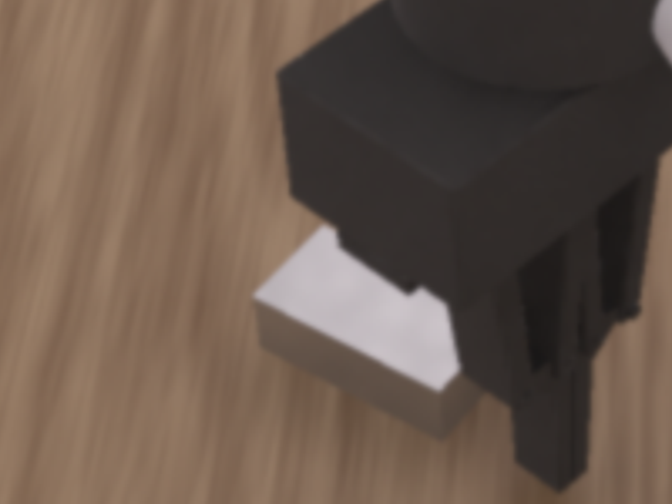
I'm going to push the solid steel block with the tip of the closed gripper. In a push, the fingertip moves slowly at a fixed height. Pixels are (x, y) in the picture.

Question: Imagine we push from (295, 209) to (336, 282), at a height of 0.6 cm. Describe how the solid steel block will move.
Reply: It slides along with almost no turn.
